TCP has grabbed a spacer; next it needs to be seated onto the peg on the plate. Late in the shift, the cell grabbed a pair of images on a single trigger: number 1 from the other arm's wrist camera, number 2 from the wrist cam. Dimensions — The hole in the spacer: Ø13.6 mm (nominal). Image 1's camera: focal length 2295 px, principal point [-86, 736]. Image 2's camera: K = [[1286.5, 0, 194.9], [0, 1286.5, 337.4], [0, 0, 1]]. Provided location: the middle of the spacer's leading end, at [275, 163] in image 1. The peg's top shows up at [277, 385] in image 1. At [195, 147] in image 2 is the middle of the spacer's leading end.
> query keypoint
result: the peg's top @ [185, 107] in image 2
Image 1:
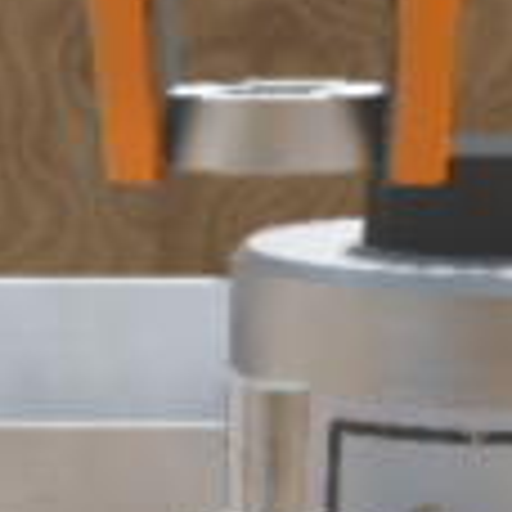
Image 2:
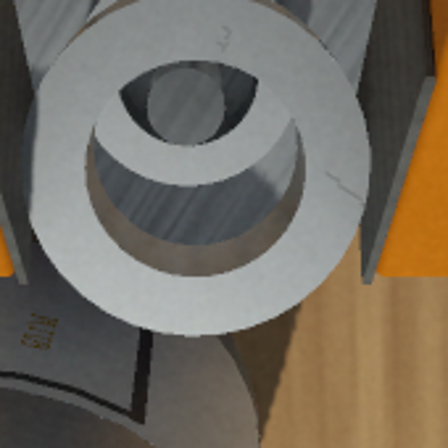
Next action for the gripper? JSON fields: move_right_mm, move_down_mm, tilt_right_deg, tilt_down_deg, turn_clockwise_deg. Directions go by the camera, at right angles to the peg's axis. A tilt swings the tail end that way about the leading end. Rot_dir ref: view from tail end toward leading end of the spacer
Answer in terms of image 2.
{"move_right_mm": -0.9, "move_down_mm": 1.5, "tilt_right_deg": 0, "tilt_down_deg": 0, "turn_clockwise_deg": 0}

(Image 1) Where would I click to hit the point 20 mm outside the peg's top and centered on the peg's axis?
[284, 188]

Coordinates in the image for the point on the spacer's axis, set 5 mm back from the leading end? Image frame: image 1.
[277, 112]

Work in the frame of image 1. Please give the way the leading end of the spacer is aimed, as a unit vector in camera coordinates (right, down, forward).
[0.02, 0.95, 0.32]

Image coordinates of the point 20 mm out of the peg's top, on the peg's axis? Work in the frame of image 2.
[182, 161]

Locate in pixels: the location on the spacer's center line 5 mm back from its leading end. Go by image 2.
[195, 164]

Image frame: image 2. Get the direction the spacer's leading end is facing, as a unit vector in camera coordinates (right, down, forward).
[0.00, -0.35, 0.94]

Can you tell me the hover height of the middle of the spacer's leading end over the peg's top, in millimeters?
22.5 mm

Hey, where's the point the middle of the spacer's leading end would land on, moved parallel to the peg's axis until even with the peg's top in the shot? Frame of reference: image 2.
[196, 89]

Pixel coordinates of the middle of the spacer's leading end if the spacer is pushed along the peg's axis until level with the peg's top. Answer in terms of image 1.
[267, 387]
